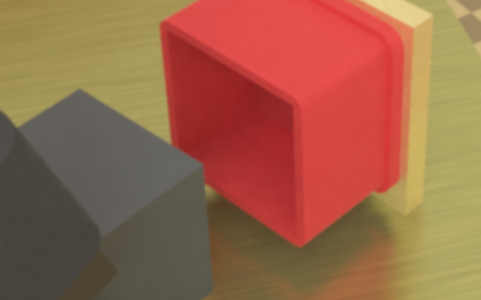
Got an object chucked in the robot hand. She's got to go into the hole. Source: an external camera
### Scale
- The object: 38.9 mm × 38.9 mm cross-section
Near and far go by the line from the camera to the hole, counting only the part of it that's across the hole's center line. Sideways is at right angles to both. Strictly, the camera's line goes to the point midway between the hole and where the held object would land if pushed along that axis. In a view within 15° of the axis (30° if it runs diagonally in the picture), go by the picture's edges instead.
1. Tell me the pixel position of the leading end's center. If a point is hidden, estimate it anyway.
[148, 189]
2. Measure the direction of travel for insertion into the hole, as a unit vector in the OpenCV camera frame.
[0.67, -0.46, 0.58]
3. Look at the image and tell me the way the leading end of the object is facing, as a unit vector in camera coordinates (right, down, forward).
[0.64, -0.48, 0.60]
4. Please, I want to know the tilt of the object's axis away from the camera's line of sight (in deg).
63°
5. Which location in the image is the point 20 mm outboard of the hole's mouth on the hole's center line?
[168, 177]
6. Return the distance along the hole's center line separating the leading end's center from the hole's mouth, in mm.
25.7 mm
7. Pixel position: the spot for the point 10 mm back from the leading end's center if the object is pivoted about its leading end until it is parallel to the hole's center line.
[113, 212]
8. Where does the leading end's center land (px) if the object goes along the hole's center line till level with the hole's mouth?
[229, 134]
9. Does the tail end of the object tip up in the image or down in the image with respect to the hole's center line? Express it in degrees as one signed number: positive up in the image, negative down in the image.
-1
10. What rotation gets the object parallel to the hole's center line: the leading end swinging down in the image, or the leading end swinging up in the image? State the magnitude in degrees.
Down, 1°
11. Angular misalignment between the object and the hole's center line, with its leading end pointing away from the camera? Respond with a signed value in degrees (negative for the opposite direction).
1
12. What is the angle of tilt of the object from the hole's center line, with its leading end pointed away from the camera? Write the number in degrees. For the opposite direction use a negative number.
1
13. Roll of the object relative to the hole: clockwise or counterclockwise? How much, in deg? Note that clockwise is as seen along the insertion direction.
0°
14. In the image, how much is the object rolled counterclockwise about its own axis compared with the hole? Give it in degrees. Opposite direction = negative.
0
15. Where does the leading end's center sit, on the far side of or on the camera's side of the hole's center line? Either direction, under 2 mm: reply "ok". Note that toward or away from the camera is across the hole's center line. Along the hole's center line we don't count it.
ok
